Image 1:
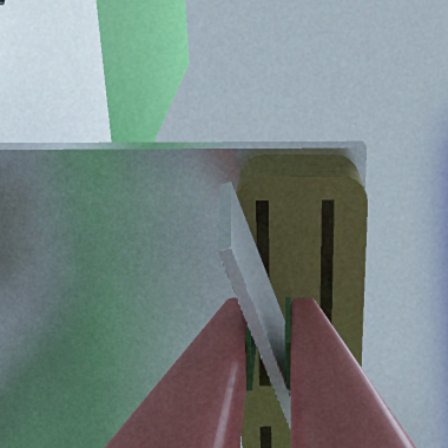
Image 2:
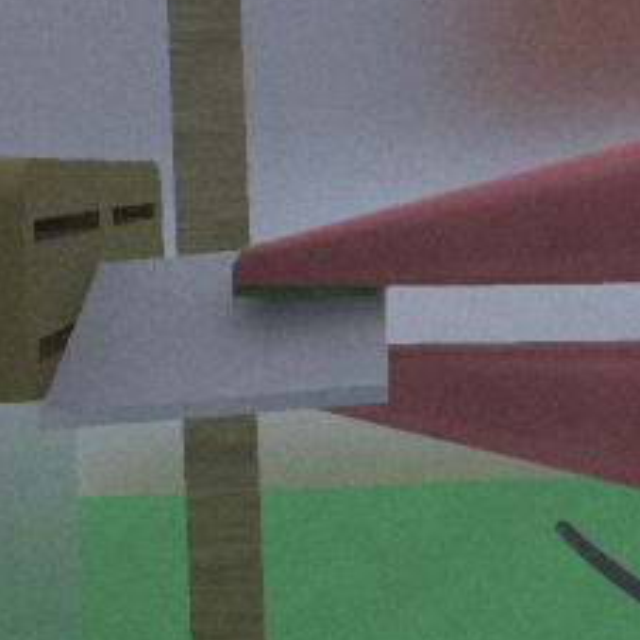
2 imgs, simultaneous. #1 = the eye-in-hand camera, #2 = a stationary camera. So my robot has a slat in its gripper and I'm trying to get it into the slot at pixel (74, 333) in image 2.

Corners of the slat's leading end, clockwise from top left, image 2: (99, 263), (101, 278), (41, 430), (38, 413)

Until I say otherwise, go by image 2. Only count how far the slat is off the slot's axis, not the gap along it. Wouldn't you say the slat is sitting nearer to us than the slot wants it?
Yes

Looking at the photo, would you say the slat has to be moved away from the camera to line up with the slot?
Yes
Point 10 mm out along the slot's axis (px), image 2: (133, 331)

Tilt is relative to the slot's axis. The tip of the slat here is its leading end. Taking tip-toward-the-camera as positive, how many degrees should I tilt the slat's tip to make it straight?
2 degrees

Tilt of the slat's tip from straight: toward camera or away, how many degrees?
Away, 2°
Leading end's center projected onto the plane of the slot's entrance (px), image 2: (66, 339)
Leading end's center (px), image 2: (73, 338)
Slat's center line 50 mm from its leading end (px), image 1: (271, 363)
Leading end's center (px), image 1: (262, 276)
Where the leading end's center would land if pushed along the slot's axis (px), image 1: (262, 275)

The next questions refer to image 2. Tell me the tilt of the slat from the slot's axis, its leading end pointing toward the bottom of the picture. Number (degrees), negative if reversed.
3

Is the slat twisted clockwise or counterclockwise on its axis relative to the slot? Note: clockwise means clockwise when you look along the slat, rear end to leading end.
Counterclockwise

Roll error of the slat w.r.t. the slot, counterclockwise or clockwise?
Counterclockwise

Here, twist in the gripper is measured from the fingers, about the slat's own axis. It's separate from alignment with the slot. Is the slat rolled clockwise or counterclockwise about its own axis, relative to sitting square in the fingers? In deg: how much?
Counterclockwise, 19°
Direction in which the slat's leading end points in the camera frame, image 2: [-0.99, 0.10, 0.09]
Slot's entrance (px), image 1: (263, 297)
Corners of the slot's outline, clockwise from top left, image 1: (255, 200), (268, 200), (270, 386), (259, 386)
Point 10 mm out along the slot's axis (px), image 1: (263, 313)

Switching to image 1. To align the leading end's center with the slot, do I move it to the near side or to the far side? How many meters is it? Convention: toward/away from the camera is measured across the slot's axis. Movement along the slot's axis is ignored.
Far side, 0.0072 m

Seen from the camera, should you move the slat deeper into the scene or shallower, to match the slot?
Deeper

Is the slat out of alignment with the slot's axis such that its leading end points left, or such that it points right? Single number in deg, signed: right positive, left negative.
-3

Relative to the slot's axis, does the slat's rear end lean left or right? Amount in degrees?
Right, 3°
